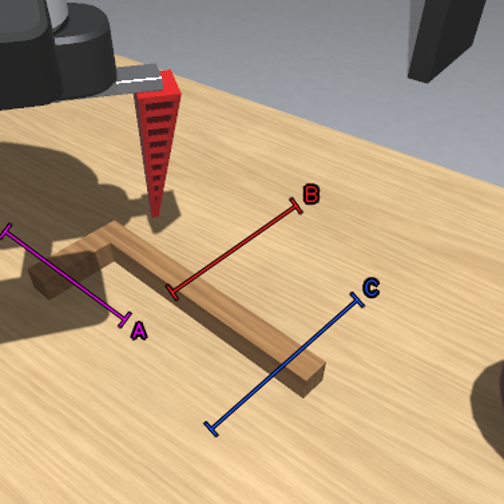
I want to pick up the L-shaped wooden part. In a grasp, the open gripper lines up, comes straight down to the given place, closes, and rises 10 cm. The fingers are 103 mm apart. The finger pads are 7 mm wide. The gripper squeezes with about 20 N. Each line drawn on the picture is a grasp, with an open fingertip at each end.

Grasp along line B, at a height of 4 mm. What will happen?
A finger hits the L-shaped wooden part on the way in.
